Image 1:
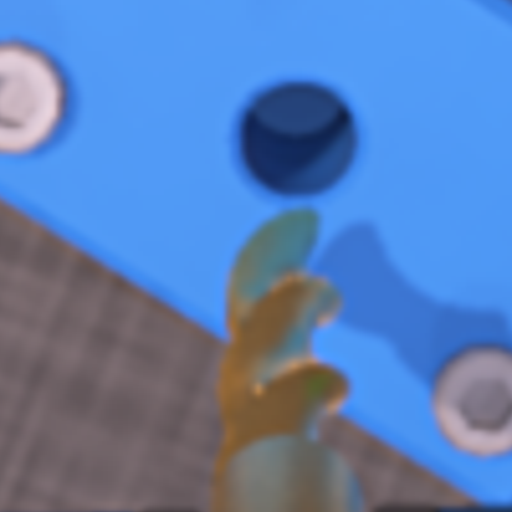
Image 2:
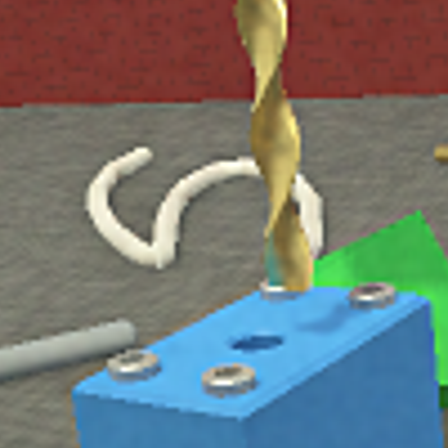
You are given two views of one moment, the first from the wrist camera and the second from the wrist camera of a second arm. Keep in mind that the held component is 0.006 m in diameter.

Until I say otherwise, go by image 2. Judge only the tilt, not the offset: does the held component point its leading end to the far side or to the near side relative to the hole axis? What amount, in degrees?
0.0°
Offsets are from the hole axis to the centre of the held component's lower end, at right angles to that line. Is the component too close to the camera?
Yes.
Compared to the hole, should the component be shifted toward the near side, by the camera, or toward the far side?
Toward the far side, 1.2 mm.
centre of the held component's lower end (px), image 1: (282, 253)
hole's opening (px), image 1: (298, 141)
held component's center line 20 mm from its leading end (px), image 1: (284, 355)
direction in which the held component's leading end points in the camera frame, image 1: [-0.02, -0.10, 0.99]
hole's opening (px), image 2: (257, 340)
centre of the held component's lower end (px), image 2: (290, 286)
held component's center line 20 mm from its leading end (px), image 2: (273, 125)
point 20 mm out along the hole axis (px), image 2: (239, 182)
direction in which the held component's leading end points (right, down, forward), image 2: [0.09, 0.99, 0.14]
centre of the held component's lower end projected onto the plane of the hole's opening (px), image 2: (296, 338)
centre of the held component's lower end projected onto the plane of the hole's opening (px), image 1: (282, 224)
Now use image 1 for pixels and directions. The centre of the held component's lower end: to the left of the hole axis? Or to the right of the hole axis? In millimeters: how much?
0.9 mm left
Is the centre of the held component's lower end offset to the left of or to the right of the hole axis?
left
